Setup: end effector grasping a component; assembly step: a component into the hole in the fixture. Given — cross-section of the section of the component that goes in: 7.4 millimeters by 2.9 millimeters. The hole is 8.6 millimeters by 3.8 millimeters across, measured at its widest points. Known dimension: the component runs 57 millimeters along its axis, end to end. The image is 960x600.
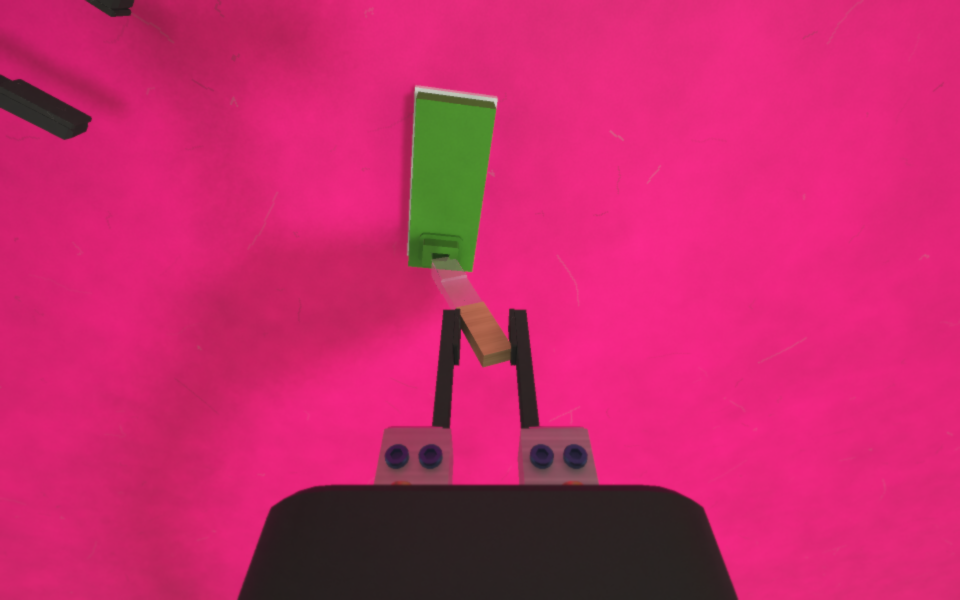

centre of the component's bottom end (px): (439, 260)
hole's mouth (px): (439, 257)
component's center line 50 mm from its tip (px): (488, 342)
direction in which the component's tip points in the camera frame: [-0.39, -0.60, 0.70]
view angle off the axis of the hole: 30.7°
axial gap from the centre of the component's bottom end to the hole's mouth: 17 mm
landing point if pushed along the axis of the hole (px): (440, 241)
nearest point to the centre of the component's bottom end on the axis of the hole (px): (439, 277)
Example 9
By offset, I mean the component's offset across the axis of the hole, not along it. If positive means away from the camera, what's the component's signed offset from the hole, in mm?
-8 mm
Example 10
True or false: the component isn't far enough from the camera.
True
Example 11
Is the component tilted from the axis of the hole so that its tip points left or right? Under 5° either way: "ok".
left
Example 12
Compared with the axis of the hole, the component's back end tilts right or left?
right
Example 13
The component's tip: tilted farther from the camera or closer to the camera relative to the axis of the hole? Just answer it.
closer
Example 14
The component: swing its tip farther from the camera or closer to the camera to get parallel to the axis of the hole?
farther
